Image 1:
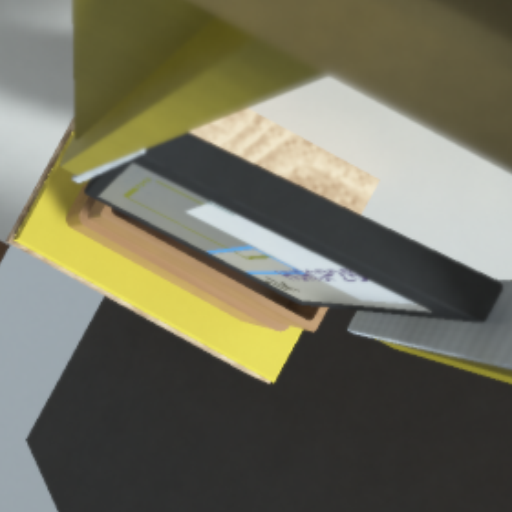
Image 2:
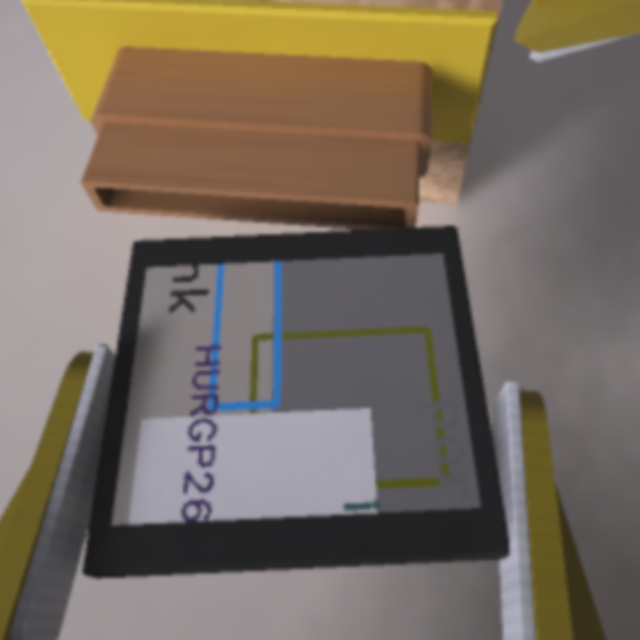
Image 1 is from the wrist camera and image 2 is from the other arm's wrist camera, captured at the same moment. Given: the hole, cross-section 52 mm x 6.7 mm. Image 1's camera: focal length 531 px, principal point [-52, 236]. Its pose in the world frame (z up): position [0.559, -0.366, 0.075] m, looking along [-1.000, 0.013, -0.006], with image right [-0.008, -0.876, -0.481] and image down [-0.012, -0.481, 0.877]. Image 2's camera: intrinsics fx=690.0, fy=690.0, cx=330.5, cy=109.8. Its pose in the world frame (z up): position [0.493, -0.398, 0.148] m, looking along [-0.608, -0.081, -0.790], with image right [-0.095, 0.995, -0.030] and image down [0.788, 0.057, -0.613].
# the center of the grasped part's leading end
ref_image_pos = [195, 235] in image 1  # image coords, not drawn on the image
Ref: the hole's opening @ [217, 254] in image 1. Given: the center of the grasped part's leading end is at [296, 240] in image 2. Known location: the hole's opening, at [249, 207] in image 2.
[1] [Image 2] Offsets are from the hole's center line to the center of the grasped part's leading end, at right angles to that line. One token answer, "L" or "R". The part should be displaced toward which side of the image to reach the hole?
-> L
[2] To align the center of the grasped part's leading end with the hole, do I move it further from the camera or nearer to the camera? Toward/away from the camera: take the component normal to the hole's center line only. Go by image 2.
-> further
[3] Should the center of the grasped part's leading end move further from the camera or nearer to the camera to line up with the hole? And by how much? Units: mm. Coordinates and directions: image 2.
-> further, 1 mm
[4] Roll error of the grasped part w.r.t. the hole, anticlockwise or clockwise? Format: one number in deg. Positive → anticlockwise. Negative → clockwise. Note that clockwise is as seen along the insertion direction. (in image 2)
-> 0.0
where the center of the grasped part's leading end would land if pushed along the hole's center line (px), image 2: [300, 211]
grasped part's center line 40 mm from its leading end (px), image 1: [289, 214]
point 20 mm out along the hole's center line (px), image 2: [227, 325]
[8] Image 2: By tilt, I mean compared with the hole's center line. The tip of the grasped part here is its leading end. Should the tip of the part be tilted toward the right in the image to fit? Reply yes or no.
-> yes
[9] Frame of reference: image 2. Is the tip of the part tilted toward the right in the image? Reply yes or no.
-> no
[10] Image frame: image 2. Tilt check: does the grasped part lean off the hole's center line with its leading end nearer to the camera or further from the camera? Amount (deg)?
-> further, 1.4°
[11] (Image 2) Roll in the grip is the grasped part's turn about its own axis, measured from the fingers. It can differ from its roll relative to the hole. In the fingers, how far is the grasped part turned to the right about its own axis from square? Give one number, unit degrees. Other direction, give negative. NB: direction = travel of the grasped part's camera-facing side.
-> 0.0
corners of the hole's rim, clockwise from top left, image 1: [123, 186], [325, 296], [311, 322], [109, 212]
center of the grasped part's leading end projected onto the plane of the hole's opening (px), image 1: [185, 235]
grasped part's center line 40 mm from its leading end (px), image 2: [297, 530]
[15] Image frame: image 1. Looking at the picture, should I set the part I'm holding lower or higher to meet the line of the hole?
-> lower
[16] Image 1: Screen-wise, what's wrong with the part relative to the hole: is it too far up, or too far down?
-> It's too far up on the screen.
